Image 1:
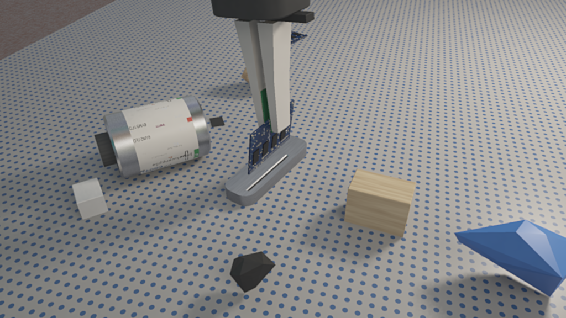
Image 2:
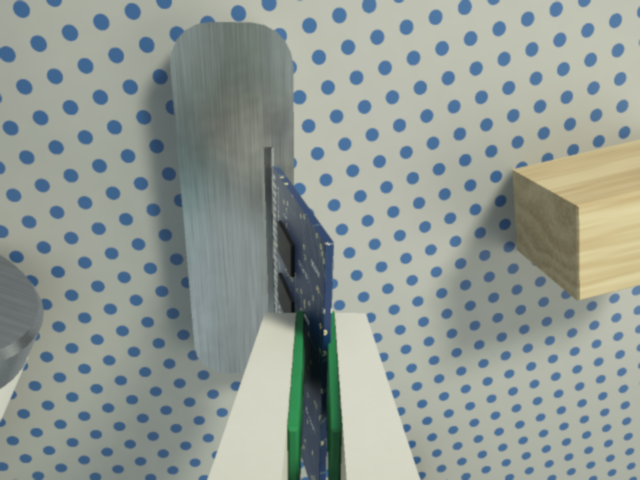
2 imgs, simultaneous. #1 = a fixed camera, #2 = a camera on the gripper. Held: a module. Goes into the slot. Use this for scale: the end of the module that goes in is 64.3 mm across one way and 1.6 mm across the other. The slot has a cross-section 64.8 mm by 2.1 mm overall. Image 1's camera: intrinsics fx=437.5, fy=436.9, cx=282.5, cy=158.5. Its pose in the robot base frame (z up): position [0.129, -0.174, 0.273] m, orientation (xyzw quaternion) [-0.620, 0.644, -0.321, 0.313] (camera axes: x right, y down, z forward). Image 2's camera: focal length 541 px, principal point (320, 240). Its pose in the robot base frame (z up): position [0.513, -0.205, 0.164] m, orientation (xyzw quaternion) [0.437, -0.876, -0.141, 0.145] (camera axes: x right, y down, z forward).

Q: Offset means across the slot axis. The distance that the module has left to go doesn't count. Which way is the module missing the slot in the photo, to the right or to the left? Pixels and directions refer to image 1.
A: It's missing it to the right.

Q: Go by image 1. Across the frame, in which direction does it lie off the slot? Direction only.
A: right

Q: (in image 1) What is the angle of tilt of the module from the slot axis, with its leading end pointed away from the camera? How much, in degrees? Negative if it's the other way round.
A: 7

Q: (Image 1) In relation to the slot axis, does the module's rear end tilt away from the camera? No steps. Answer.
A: no

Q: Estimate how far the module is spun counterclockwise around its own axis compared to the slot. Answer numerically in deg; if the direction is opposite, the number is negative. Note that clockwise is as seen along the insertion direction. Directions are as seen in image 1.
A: 0

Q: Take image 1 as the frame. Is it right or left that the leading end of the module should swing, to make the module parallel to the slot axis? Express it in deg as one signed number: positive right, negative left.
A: 5
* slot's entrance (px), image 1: (268, 171)
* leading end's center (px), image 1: (269, 155)
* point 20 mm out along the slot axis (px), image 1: (268, 155)
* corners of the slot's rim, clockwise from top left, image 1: (247, 189), (286, 155), (287, 156), (249, 190)
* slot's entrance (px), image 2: (270, 254)
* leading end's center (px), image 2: (277, 280)
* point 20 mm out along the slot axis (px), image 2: (273, 284)
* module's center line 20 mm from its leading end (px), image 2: (294, 320)
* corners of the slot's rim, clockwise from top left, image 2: (263, 151), (271, 151), (275, 344), (269, 344)
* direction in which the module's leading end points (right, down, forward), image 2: [-0.27, -0.40, 0.87]
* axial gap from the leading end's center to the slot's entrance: 19 mm
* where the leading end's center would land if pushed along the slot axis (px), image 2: (273, 252)
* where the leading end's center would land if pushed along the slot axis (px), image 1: (270, 171)
